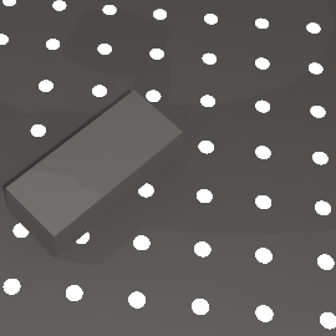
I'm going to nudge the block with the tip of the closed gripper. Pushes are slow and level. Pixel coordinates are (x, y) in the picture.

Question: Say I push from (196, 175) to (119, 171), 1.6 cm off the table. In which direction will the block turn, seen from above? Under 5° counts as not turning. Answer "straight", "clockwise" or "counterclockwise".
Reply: counterclockwise
